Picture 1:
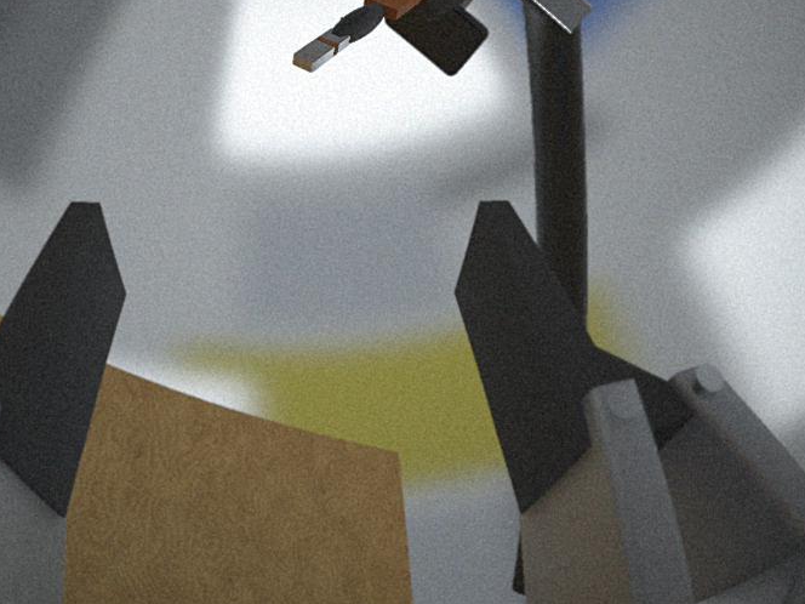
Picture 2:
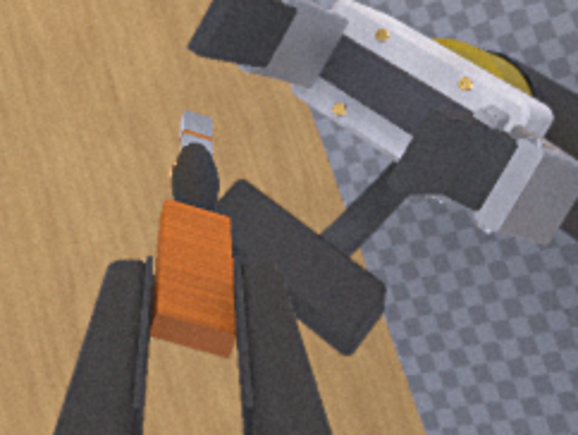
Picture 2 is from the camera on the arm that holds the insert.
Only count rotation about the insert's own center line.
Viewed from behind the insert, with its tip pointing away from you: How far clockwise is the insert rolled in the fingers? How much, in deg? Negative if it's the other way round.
17.5
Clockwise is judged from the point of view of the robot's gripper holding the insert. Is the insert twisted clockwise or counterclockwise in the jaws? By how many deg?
Clockwise, 17.5°
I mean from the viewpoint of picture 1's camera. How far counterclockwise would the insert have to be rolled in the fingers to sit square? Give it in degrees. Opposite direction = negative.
-17.5
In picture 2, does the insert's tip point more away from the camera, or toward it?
Away
